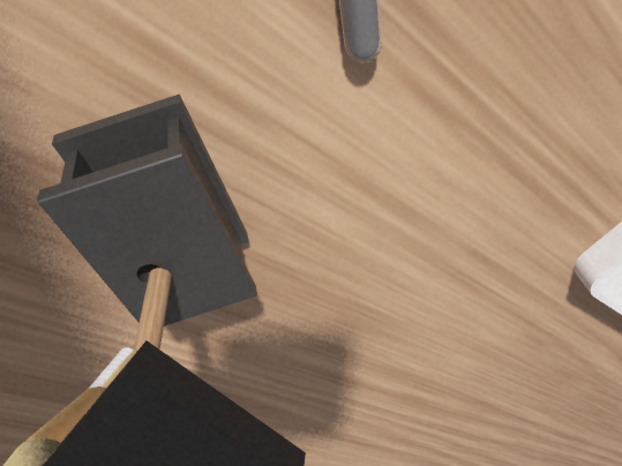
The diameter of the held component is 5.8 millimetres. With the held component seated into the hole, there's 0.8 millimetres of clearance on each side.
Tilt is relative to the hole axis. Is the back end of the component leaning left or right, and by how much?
Left, 7°

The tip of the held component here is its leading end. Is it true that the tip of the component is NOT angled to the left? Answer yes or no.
yes

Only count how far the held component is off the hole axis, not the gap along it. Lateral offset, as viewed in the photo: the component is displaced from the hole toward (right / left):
Right

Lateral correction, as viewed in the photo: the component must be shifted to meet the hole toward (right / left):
Left
